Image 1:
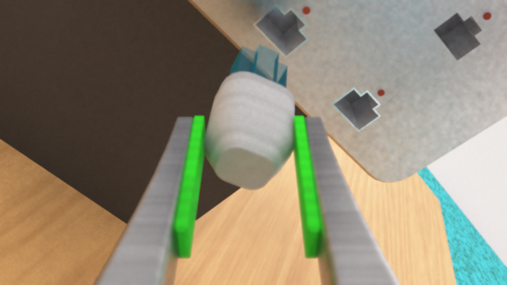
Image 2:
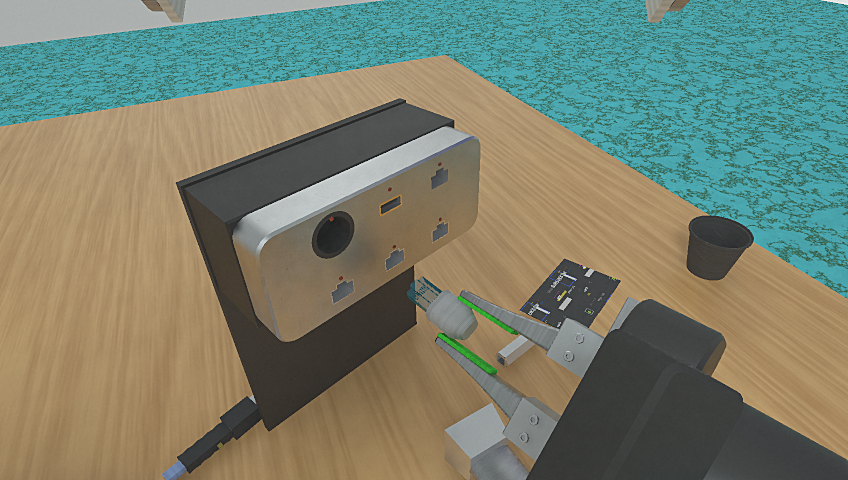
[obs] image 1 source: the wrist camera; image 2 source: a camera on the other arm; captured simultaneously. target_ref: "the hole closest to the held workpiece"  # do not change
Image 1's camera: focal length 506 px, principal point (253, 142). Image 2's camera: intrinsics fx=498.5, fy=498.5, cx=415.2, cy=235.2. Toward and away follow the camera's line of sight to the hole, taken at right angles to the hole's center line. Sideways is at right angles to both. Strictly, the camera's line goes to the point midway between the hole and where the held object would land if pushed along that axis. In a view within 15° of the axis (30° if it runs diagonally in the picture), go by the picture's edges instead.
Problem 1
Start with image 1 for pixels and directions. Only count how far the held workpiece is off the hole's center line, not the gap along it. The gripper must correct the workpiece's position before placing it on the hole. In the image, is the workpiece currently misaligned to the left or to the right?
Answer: To the left
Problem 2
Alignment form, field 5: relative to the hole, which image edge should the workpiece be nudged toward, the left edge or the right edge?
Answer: Right edge
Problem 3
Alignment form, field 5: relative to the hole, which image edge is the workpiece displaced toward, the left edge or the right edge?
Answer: Left edge
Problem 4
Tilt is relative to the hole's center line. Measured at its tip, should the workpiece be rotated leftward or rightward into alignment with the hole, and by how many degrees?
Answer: Leftward, 5°
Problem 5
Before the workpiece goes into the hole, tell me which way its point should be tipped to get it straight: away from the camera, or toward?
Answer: Away
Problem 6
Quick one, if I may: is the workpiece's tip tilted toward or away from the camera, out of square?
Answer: Toward
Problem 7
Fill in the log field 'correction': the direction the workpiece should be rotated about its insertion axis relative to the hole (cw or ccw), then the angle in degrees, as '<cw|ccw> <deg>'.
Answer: cw 22
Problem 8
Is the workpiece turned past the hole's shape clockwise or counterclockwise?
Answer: counterclockwise
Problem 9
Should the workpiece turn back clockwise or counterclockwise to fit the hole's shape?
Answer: clockwise
